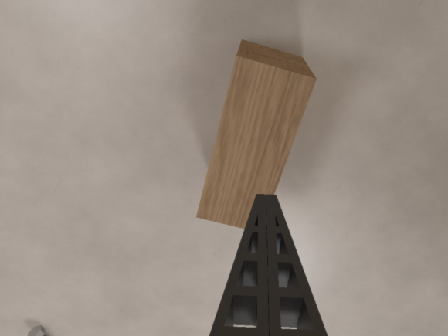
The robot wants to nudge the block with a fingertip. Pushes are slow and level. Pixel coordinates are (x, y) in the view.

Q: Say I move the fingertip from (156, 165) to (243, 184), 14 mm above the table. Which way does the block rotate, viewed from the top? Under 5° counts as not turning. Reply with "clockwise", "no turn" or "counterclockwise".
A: counterclockwise
